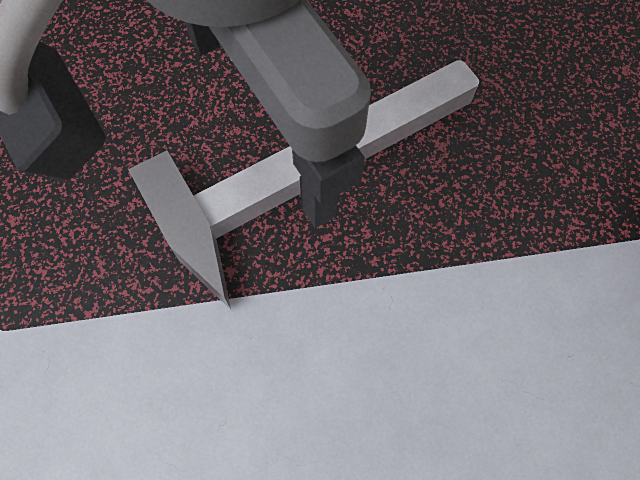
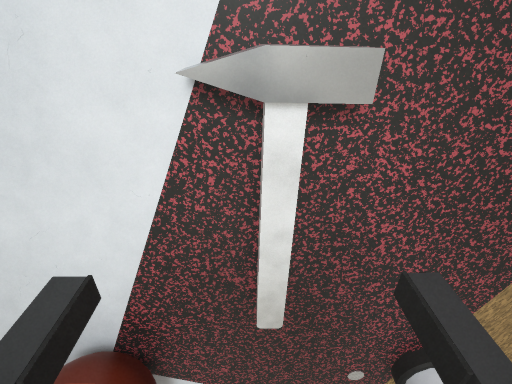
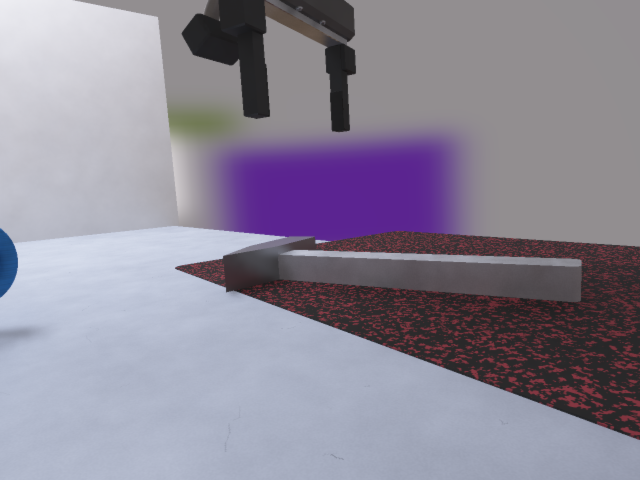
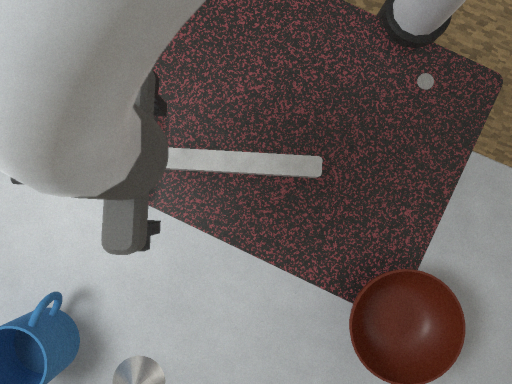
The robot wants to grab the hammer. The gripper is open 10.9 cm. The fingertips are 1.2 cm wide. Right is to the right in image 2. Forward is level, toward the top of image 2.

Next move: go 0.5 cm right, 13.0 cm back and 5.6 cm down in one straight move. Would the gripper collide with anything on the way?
No.
